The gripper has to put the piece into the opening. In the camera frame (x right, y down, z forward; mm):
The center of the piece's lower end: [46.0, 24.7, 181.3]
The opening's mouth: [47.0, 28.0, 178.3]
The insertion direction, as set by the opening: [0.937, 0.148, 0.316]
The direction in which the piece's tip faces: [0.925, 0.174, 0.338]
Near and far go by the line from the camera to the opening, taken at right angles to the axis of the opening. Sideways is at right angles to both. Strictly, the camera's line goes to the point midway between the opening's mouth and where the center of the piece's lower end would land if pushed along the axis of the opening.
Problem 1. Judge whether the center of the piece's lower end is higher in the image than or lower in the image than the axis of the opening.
higher
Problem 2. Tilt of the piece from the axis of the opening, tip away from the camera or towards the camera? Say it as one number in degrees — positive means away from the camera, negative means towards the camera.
1
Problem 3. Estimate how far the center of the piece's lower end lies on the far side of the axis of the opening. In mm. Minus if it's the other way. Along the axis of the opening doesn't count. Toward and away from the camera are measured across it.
2.9
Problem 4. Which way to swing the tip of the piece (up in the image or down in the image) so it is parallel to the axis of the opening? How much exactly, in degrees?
up, 1°
